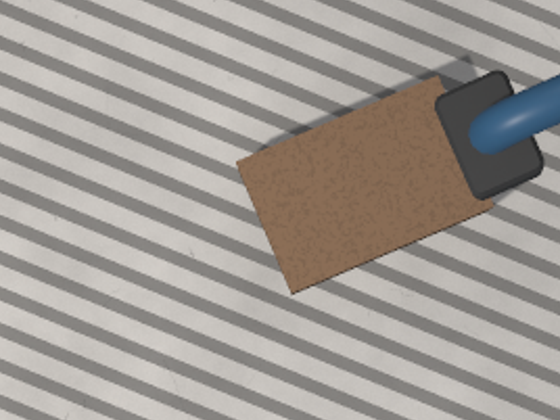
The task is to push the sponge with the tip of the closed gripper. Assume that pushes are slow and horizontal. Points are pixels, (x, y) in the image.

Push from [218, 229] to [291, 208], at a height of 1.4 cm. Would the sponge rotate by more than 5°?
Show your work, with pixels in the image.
In the image, it goes mostly right.
The center of mass is at [363, 187].
The push's line passes through the center of mass.
Pushing right, through the center of mass, slides it with almost no turn.
Answer: No.
